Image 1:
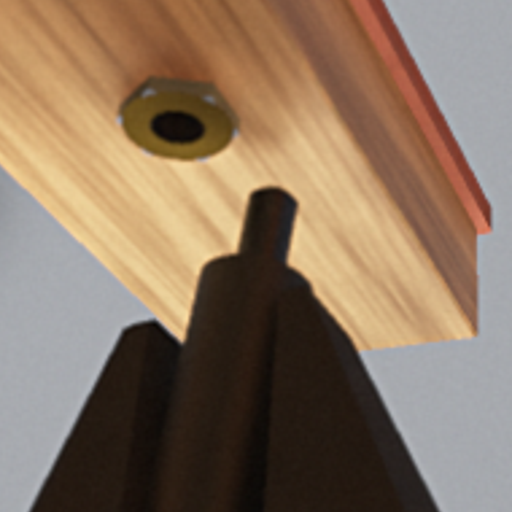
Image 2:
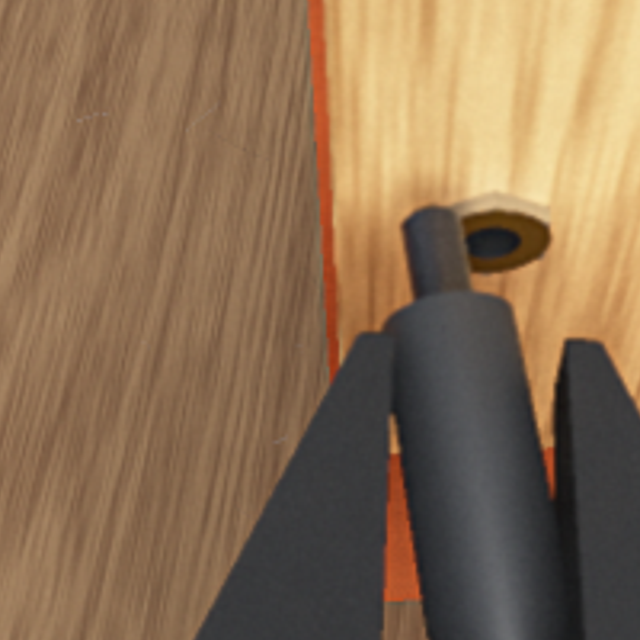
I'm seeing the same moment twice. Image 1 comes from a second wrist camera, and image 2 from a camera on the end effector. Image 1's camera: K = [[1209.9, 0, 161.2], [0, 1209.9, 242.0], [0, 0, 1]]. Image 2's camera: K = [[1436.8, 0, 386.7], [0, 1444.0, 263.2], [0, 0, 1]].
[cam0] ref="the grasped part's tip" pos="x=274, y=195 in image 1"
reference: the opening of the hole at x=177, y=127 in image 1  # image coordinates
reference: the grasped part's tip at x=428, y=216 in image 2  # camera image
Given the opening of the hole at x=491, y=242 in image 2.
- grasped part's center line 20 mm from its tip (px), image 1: x=240, y=362
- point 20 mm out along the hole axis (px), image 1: x=153, y=294
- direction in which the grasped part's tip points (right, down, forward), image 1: [0.21, -0.84, 0.49]
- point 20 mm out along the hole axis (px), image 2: x=509, y=430
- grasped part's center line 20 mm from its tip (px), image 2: x=464, y=419
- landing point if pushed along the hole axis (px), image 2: x=426, y=186
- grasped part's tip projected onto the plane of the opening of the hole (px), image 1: x=276, y=170
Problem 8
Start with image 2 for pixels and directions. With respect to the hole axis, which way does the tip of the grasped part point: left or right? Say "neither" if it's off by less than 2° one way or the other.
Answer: left
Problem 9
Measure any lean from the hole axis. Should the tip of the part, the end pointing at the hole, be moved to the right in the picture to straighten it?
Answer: Yes
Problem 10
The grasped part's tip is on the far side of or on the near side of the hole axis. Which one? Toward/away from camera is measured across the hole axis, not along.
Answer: near side
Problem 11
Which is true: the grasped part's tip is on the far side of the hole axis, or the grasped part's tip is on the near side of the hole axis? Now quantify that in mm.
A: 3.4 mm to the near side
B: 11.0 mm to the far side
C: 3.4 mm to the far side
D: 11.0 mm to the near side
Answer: D
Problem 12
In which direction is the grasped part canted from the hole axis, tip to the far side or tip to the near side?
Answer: near side
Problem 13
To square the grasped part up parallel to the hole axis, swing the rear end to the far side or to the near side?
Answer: near side
